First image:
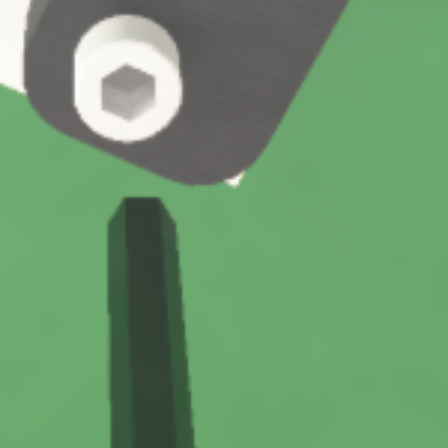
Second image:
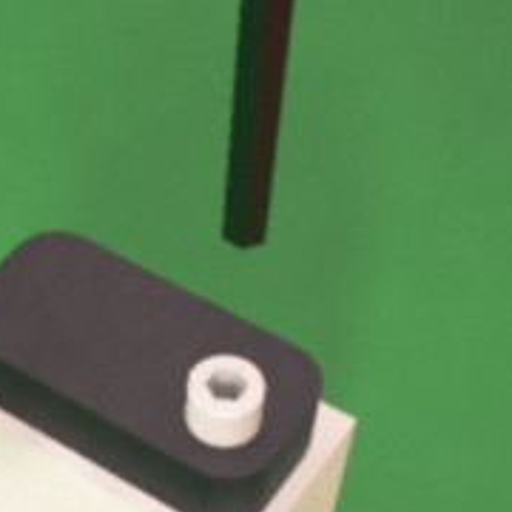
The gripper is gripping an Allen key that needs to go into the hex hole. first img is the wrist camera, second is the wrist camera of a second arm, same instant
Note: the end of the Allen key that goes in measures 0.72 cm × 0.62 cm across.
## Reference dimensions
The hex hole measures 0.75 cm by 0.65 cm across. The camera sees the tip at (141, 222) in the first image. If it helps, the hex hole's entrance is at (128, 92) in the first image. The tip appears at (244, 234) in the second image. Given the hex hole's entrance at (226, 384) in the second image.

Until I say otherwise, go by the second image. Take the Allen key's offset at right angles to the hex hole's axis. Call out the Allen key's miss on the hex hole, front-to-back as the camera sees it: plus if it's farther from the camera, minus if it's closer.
+1 mm

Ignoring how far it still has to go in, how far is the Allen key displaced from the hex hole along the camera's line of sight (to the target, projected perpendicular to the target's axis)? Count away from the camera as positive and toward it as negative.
+1 mm
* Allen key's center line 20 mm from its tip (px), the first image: (146, 315)
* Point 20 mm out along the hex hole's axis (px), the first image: (131, 163)
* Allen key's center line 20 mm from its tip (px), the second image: (255, 123)
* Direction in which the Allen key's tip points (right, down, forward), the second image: [0.00, 0.57, 0.82]
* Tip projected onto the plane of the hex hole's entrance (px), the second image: (229, 380)
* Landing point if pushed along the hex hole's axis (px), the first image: (135, 95)
